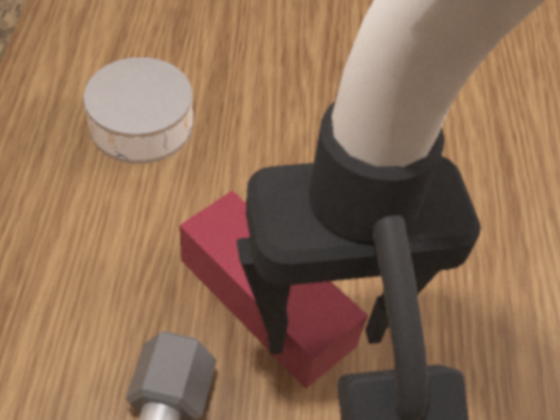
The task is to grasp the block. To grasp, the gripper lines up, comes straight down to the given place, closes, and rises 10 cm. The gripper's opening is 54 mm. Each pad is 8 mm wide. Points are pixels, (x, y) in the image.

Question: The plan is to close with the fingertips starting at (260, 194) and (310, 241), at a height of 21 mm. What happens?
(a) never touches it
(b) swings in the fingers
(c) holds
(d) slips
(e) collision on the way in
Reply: a
